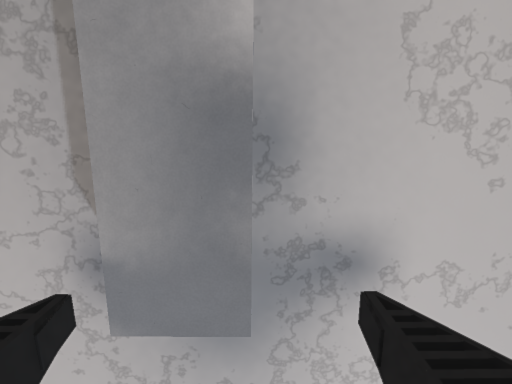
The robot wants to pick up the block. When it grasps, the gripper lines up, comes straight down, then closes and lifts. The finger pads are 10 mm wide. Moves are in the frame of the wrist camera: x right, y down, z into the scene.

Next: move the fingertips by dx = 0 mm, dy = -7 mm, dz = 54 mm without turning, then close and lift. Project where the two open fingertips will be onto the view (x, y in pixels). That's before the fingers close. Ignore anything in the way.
(138, 252) and (322, 250)

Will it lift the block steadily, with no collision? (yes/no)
no
